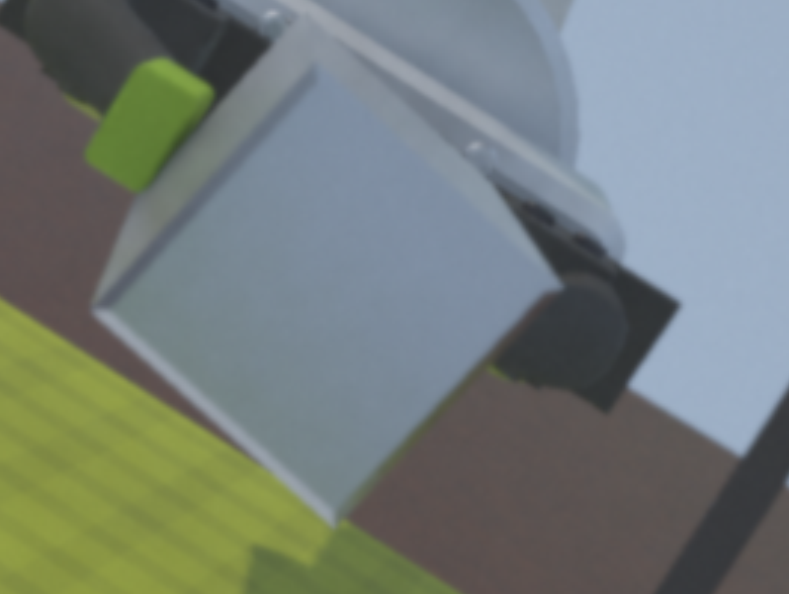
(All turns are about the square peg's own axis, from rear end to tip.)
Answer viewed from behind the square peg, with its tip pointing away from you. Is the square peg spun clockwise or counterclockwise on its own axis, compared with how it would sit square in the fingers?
Counterclockwise

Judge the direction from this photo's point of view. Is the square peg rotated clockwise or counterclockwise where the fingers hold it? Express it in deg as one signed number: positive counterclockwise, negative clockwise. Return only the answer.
-10

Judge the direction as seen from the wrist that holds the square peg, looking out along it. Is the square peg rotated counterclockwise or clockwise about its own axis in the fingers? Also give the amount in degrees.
Counterclockwise, 10 deg
